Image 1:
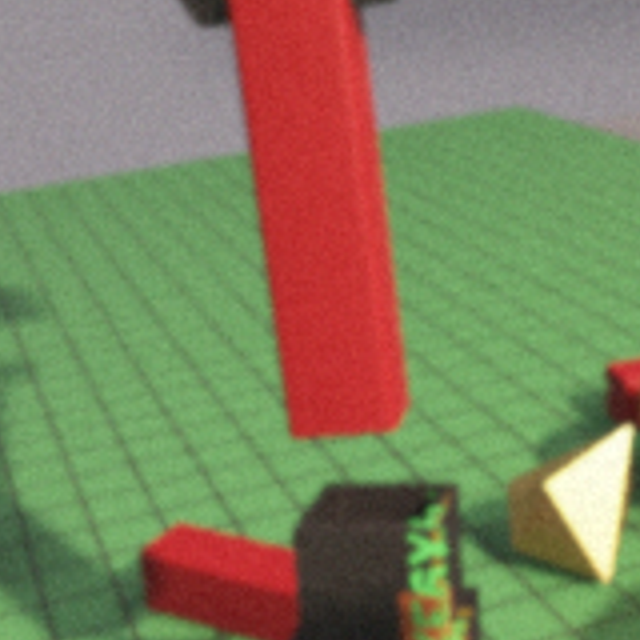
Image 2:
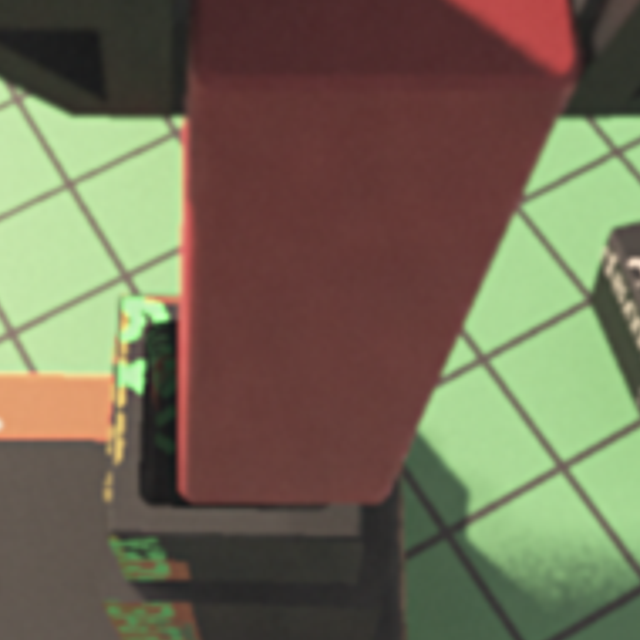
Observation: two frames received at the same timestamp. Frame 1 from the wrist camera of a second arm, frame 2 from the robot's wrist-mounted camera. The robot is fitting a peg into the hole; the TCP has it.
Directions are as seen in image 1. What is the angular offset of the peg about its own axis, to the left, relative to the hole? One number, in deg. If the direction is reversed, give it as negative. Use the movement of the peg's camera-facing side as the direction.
-2

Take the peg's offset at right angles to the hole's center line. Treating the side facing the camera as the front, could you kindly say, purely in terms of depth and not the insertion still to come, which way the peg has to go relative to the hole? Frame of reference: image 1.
Toward the front

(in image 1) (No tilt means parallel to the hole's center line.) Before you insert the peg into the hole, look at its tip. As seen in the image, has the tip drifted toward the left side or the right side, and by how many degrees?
The right side, 4 degrees

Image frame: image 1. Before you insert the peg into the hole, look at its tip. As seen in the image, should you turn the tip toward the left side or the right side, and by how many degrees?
The left side, 4 degrees

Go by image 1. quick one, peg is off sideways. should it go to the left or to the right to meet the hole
to the right
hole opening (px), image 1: [378, 503]
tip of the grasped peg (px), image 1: [351, 422]
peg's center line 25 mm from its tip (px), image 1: [328, 245]
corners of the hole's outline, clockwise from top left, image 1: [336, 486], [441, 486], [424, 521], [311, 521]
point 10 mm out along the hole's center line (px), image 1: [374, 433]
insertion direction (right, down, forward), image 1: [0.06, 0.97, 0.22]
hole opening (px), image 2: [237, 412]
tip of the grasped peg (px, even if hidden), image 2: [282, 403]
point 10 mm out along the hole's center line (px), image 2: [233, 374]
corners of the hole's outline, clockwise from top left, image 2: [144, 319], [333, 321], [334, 511], [137, 507]
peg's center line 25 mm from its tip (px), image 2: [306, 280]
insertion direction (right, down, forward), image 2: [0.06, 0.44, 0.89]
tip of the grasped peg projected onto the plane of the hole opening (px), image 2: [282, 443]
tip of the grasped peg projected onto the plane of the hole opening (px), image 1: [356, 497]

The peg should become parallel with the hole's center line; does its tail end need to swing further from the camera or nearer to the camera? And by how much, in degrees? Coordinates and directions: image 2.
1° nearer

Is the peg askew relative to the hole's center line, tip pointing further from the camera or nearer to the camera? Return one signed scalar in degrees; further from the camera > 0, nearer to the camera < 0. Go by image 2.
-1
